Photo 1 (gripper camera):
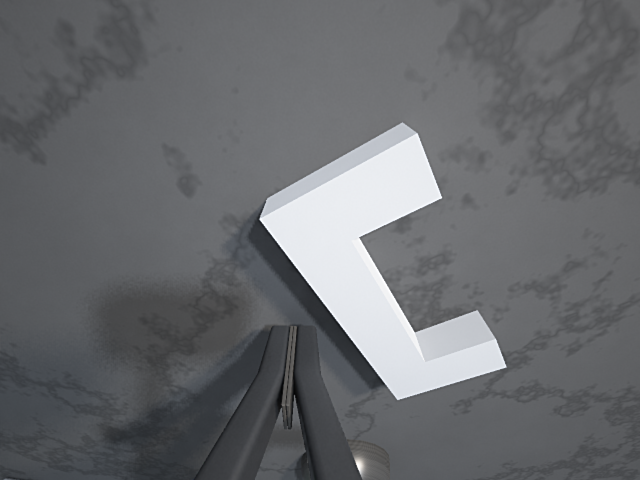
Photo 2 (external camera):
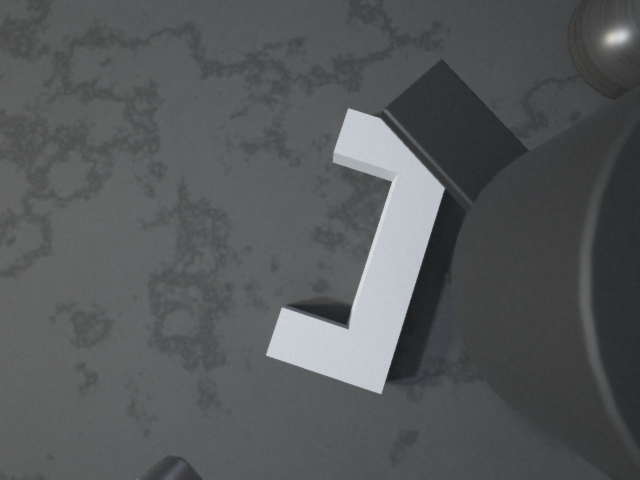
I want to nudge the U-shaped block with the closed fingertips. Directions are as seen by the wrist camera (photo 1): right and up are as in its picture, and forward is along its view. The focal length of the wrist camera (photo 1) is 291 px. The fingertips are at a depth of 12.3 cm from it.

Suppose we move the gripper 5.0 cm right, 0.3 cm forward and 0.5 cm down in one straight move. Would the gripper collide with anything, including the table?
Yes.

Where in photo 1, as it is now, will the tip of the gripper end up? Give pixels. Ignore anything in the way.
(410, 347)

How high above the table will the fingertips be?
0.9 cm
